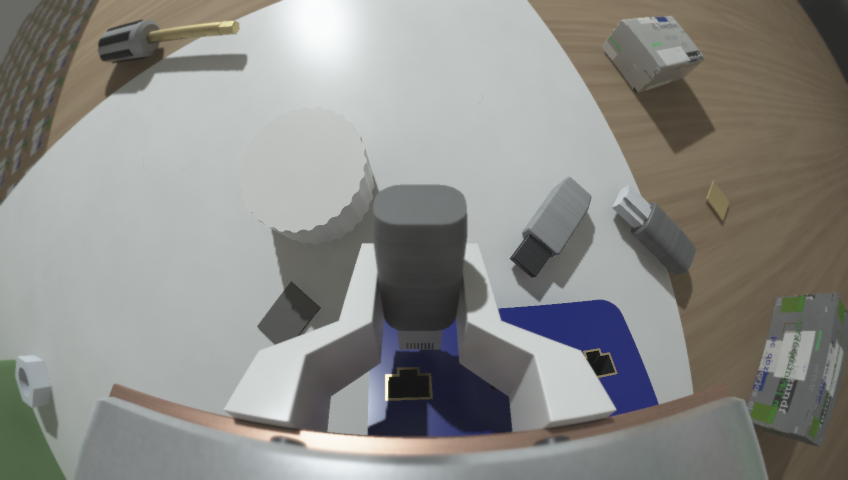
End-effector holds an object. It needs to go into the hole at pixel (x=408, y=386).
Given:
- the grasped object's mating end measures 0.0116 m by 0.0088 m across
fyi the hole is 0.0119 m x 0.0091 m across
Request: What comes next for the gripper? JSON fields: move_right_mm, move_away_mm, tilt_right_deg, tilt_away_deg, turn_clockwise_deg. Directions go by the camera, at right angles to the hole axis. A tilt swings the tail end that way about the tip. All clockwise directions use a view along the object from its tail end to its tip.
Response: {"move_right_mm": -3.7, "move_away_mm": -11.3, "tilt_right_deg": 0, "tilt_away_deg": 0, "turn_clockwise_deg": -3}
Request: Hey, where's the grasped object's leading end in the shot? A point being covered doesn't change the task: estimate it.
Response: (420, 339)
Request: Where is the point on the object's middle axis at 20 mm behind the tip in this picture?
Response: (420, 298)
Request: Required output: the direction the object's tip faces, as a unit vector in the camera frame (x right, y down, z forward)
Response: [0.00, 0.73, 0.69]
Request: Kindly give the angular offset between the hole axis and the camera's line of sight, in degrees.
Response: 22
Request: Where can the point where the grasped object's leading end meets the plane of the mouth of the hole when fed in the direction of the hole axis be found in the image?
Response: (420, 352)
